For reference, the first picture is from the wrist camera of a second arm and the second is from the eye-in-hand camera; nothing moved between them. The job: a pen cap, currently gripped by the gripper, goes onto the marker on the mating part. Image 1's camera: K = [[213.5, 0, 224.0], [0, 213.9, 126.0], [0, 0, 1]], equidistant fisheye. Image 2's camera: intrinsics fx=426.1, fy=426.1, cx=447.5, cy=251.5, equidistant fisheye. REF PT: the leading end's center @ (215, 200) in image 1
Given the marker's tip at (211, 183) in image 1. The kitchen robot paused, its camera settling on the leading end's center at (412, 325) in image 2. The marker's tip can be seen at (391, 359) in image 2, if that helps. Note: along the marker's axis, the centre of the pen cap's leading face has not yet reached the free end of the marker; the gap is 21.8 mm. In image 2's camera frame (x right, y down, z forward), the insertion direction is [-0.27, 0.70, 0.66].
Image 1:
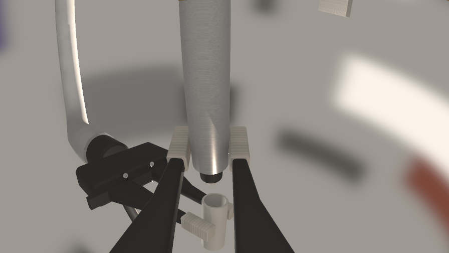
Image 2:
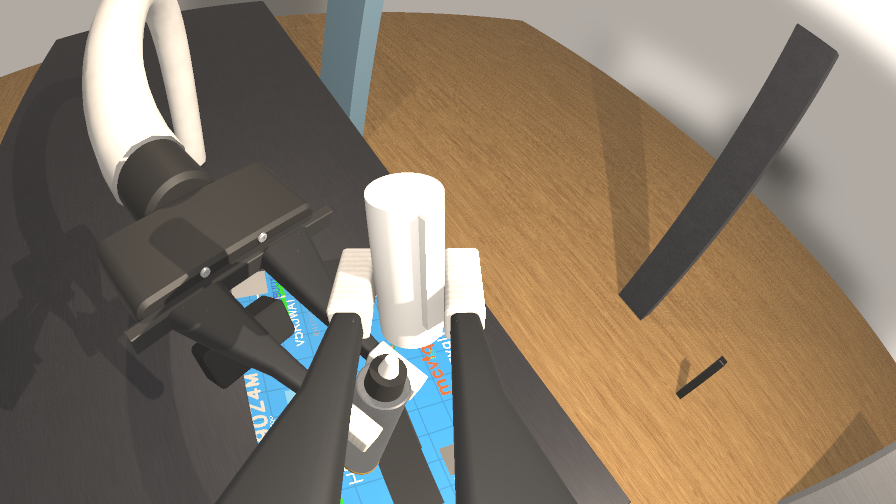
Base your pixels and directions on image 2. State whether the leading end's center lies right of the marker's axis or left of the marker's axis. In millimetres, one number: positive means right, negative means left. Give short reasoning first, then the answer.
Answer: Leading end at (412, 325), marker at (391, 359)
Gap along the axis ≈ 21.8 mm
Pushed straight on, it lands at (399, 360)
Its miss has a component of 7.2 px right
Scale that way ≈ 2.85 px/mm
Offset = 7.2 / 2.85 = 2.5 mm
So: 2.5
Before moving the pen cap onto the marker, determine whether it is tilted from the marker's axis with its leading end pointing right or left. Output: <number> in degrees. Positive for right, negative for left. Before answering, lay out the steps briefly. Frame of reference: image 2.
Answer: Leading end at (412, 325)
30 mm back along its center line: (407, 248)
If it were straight, that would be at (436, 258)
The difference has a component of 30.9 px left
At about 3.77 px/mm, that's 30.9 / 3.77 = 8.2 mm
Its tail end leans asin(8.2 / 30) = 16° that way, so its leading end points right
So: 16
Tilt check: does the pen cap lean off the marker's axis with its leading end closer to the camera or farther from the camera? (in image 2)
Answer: Closer
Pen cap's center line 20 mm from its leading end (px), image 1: (214, 220)
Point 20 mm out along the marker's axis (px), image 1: (212, 201)
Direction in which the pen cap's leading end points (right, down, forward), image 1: [0.06, -0.95, -0.30]
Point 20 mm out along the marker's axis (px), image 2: (402, 327)
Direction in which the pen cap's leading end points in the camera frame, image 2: [-0.01, 0.79, 0.61]
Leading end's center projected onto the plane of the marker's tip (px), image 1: (214, 180)
